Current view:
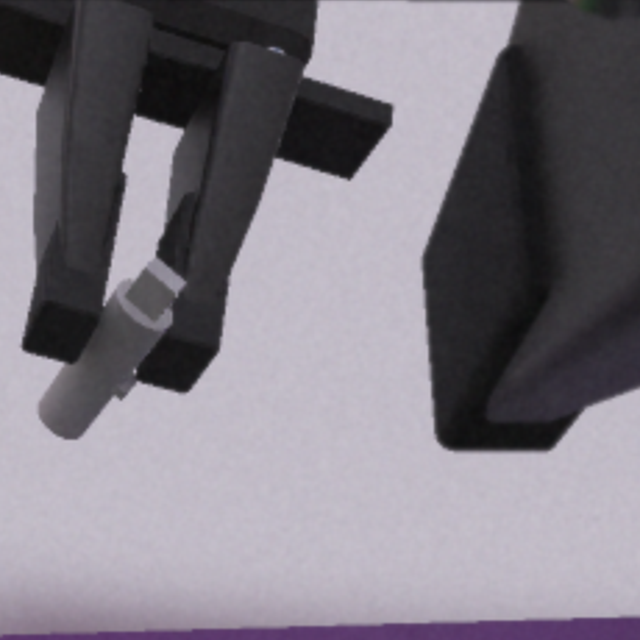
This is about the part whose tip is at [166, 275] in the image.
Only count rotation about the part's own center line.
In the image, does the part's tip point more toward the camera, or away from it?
Toward
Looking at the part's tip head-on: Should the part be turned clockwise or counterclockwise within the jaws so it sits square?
Counterclockwise
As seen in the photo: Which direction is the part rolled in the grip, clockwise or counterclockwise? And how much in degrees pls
Clockwise, 27°
